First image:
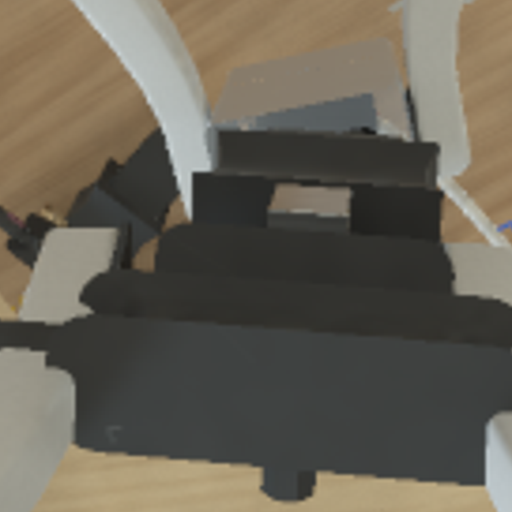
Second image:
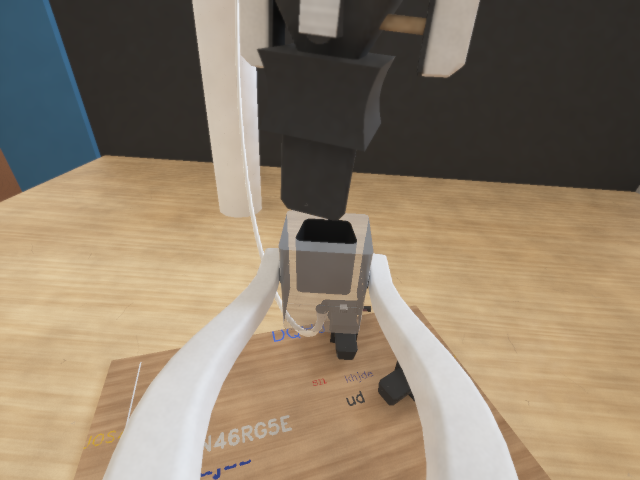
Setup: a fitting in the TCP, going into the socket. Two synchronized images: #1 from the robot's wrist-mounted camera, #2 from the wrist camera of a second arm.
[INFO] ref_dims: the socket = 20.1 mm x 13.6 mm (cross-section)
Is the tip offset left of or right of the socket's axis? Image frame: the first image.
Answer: right
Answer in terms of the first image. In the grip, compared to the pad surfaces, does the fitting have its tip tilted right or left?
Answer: right
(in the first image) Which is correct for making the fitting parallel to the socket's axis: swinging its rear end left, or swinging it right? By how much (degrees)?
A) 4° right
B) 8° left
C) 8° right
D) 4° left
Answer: A
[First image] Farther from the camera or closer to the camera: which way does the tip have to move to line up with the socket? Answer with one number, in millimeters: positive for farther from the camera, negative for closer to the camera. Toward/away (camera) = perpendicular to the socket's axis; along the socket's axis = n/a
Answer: 5.4
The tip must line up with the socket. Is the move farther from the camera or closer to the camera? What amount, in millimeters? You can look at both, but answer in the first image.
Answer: 5.4 mm farther
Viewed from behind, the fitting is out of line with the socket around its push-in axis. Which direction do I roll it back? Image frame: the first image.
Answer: Counterclockwise
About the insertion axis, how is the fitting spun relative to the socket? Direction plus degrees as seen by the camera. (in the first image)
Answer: CW 15°
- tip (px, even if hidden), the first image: [335, 171]
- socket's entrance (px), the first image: [318, 181]
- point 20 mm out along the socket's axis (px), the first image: [316, 227]
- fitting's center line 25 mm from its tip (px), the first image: [321, 238]
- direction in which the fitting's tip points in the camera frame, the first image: [0.10, -0.33, 0.94]
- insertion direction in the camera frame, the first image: [0.04, -0.31, 0.95]
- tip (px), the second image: [316, 206]
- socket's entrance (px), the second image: [326, 230]
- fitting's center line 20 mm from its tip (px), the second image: [323, 140]
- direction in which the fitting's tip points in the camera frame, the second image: [-0.09, 0.78, 0.61]
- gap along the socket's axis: 12.1 mm
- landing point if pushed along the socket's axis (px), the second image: [315, 238]
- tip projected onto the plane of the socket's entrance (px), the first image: [335, 146]
